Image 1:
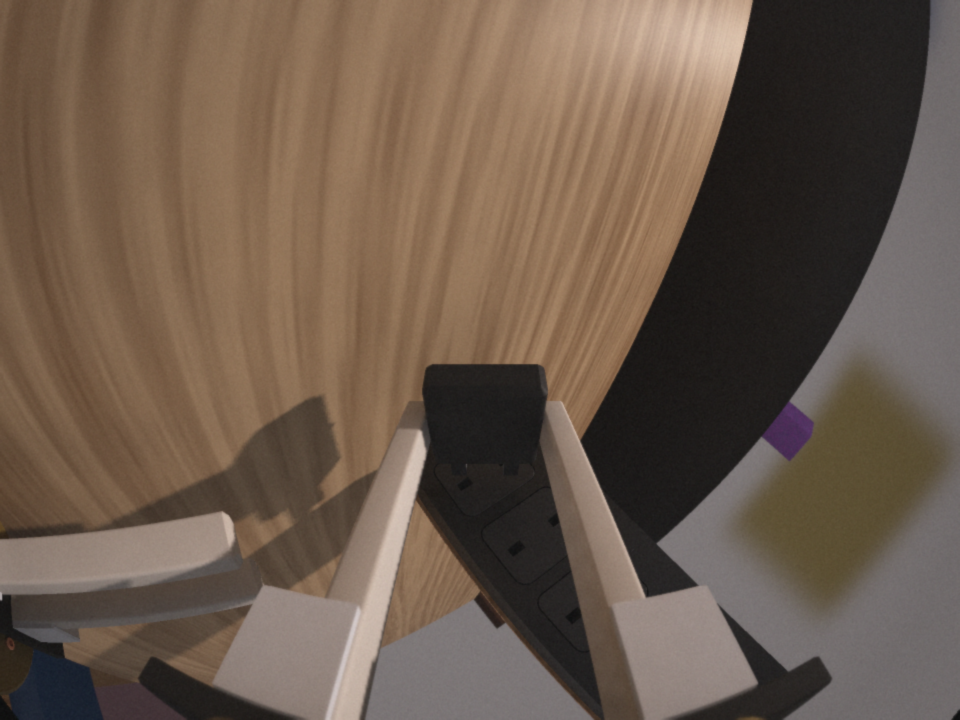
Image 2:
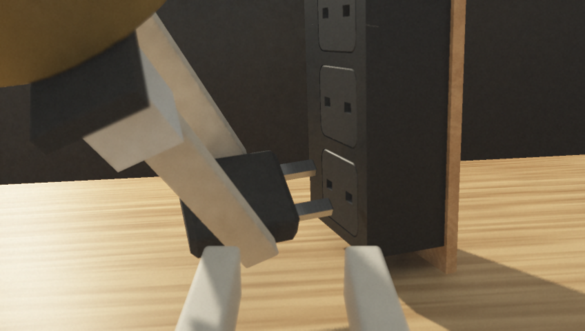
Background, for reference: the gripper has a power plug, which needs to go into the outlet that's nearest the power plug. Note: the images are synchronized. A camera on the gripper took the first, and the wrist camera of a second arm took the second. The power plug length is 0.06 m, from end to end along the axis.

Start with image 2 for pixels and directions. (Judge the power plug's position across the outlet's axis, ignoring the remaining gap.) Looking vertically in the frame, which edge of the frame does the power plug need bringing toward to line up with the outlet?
The bottom edge
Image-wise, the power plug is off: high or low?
High
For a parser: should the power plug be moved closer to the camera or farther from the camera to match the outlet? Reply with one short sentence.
It should be moved farther from the camera.
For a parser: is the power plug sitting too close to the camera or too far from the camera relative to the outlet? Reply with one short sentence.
It is too close to the camera.
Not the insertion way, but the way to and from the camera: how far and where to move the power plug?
3.6 mm farther from the camera
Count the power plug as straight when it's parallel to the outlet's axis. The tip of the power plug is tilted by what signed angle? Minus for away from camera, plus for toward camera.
+2.6°
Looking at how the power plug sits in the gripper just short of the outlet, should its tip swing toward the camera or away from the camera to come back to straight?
Its tip should swing 2.6° away from the camera.
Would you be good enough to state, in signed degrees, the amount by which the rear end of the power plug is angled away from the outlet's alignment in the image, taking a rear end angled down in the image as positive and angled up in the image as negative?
+2.5°
